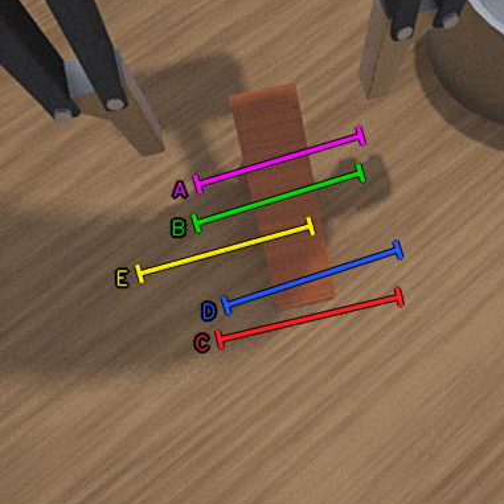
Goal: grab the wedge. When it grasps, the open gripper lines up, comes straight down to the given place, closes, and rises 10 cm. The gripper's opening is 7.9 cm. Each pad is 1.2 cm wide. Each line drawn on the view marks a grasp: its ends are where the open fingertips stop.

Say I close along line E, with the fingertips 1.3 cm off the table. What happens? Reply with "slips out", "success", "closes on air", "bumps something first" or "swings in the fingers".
bumps something first
